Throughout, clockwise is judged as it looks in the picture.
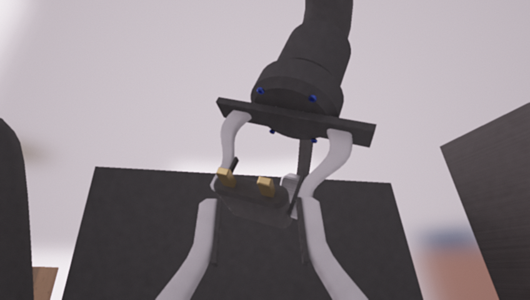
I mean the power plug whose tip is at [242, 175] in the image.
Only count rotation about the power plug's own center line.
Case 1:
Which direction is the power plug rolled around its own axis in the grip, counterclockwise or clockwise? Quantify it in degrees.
Counterclockwise, 5 degrees
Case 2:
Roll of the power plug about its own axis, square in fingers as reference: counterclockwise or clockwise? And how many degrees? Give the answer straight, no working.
Counterclockwise, 5 degrees
